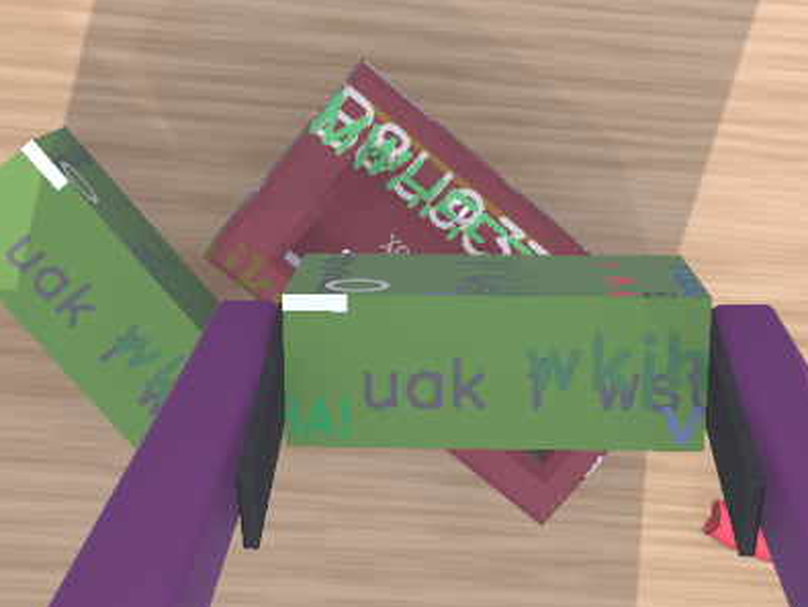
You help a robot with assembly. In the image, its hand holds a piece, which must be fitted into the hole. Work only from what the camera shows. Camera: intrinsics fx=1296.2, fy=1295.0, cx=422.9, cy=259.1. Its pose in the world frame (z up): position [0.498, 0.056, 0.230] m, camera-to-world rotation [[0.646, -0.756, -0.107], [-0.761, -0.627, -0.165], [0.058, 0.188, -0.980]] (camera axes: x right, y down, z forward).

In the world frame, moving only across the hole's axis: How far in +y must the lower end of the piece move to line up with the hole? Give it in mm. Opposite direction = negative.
0
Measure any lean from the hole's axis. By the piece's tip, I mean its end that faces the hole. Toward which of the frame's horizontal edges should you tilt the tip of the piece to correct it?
Toward the bottom edge
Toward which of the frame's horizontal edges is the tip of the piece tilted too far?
Toward the top edge
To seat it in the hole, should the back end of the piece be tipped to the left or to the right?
right
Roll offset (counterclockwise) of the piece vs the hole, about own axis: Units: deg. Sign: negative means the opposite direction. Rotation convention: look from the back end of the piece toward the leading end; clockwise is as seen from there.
40
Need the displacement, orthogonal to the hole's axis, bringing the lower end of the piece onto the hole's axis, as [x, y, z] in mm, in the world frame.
[-4.7, 0.2, 0.0]
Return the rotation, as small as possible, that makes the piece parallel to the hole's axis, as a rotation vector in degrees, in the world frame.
[3, 5, 0]
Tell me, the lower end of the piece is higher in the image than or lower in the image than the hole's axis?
higher
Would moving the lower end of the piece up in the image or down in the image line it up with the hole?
down
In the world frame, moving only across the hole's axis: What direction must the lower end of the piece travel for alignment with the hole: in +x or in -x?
-x
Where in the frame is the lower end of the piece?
(491, 323)
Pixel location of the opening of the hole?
(459, 317)
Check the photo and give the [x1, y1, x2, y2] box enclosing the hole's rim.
[283, 155, 630, 469]
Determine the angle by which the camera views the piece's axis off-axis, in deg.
16
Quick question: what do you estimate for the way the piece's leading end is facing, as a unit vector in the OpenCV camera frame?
[0.03, -0.22, 0.97]
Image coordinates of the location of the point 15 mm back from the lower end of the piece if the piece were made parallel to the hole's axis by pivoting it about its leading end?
(503, 348)
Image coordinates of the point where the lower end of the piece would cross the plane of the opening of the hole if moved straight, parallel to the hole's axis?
(479, 296)
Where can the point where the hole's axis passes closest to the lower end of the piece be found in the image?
(470, 345)
